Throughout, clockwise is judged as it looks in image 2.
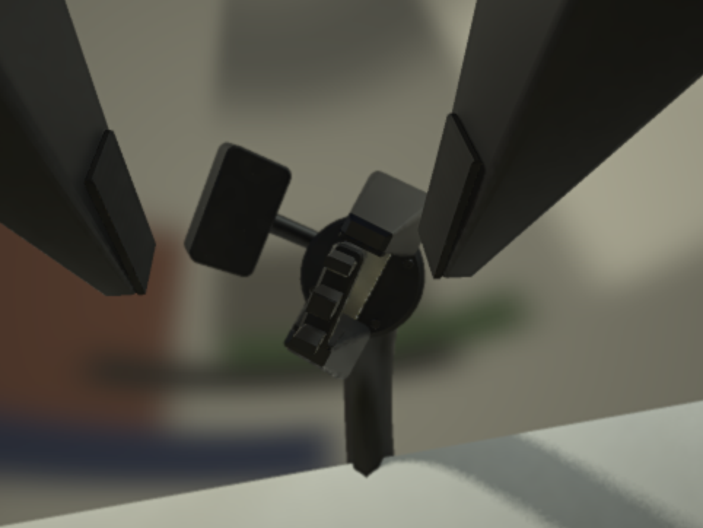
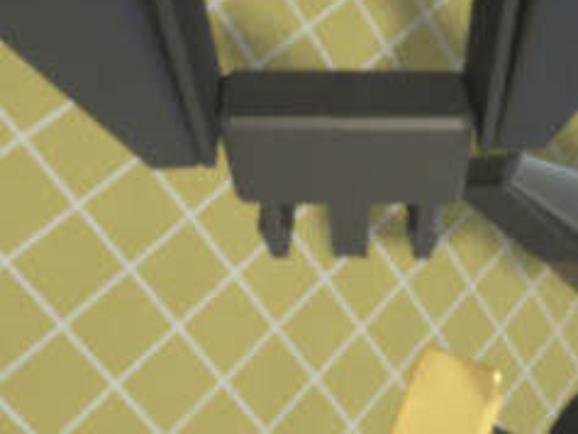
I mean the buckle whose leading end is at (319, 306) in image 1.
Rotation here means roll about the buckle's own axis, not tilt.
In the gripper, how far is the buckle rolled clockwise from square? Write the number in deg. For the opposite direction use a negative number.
4
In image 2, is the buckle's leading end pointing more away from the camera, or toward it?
Away
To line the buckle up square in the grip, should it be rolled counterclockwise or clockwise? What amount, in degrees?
4° counterclockwise
